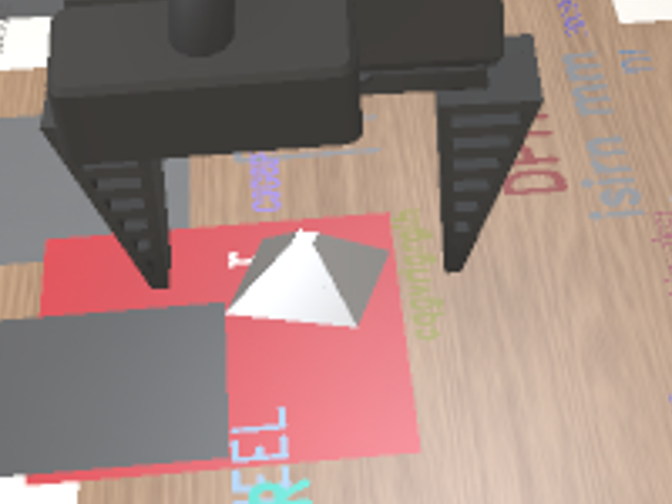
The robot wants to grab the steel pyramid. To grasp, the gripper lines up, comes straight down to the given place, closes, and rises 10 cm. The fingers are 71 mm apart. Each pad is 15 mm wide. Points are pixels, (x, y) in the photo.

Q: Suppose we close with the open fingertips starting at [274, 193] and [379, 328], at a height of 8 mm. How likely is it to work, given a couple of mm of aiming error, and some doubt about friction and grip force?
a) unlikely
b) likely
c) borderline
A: a
